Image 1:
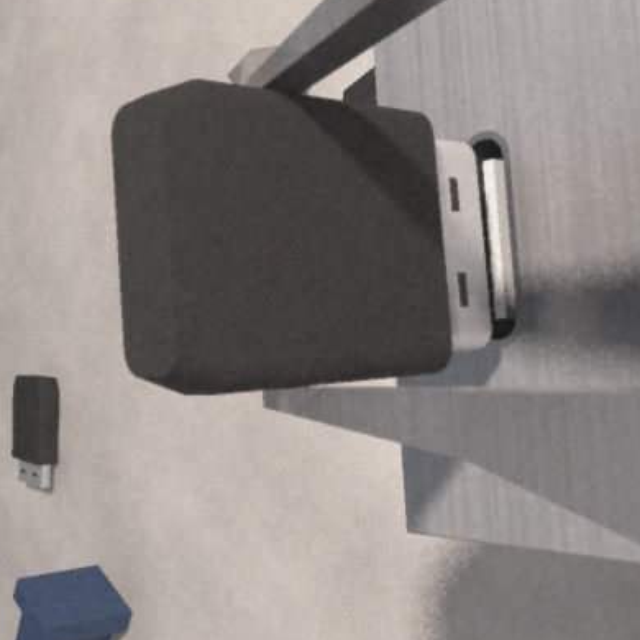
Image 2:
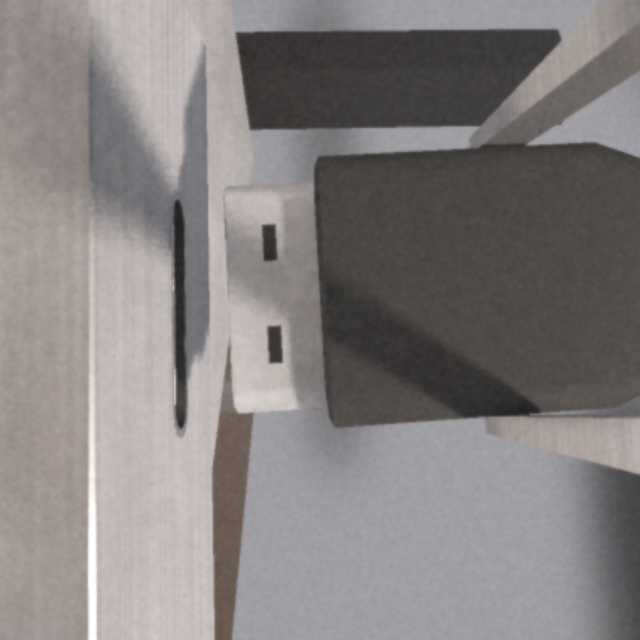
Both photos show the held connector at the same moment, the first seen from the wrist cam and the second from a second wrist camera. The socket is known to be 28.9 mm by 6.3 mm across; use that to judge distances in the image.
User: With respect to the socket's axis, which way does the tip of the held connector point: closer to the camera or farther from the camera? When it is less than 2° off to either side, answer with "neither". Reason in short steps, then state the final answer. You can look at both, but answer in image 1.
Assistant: Tip at [466, 245]
50 mm back along its center line: [163, 237]
If it were straight, that would be at [162, 222]
The difference has a component of 2.0 px closer to the camera
At about 5.22 px/mm, that's 2.0 / 5.22 = 0.4 mm
Its back end leans asin(0.4 / 50) = 0° that way
Answer: neither
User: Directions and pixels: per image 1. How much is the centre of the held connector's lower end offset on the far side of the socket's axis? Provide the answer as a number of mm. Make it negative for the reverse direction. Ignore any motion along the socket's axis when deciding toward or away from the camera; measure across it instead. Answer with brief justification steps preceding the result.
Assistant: Image 1: tip at [466, 245], socket at [490, 238]
Image 2: tip at [231, 298], socket at [179, 313]
Let g be the gap along the axis, d the offset away from image 1's camera, and s the offset downward in image 1
s ≈ 1.3 mm
In image 1 it looks 3.0 mm out along the axis: 0.6 g + 0.8 d - 0.01 s = 3.0
In image 2 it looks 6.3 mm out along the axis: 0.98 g + 0.21 d + 0.07 s = 6.3
Solving: g = 6.6 mm, d = -1.2 mm
Answer: -1.2
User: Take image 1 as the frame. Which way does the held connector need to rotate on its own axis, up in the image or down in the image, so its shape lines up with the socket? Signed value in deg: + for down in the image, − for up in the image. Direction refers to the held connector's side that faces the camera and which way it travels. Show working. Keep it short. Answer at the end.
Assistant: Across its tip, its midline runs from [457, 145] to [476, 347]
Matched to the socket, that would run from [456, 145] to [477, 347]
So it's rolled about 1° down in the image
Answer: -1
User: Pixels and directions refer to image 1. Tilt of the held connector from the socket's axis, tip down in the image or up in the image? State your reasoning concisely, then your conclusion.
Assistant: Tip at [466, 245]
50 mm back along its center line: [163, 237]
If it were straight, that would be at [162, 222]
The difference has a component of 15.4 px down in the image
At about 9.48 px/mm, that's 15.4 / 9.48 = 1.6 mm
Its back end leans asin(1.6 / 50) = 2° that way, so its tip points up in the image
Answer: up
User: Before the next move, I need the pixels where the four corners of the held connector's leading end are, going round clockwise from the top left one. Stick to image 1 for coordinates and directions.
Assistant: [440, 150], [475, 140], [494, 346], [458, 348]
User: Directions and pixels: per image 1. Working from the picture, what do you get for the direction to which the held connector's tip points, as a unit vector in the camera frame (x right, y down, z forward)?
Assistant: [0.81, 0.00, 0.59]
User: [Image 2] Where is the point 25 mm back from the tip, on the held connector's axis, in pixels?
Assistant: [430, 286]
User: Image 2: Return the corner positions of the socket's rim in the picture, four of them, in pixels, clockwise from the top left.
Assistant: [172, 195], [183, 207], [186, 426], [174, 428]
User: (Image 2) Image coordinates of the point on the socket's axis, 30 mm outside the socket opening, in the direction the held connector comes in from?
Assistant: [418, 306]
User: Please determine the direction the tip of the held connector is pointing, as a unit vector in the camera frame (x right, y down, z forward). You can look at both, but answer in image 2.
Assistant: [-1.00, 0.06, -0.06]
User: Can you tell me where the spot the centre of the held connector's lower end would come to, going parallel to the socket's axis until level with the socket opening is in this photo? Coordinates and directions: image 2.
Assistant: [177, 300]
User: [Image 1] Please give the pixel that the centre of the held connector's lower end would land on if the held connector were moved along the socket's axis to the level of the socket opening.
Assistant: [496, 247]
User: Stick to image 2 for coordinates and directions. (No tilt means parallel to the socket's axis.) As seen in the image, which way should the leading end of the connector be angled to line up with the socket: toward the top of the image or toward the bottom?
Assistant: top
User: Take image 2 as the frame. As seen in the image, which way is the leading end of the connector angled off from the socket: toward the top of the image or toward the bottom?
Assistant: bottom
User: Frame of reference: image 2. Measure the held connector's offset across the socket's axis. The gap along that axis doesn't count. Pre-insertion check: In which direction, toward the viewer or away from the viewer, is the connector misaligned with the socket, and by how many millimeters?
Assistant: Toward the viewer, 0.7 mm
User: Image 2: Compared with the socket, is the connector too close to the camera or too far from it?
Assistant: Too close
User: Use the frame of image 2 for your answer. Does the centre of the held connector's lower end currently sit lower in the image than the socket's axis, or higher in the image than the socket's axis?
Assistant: higher
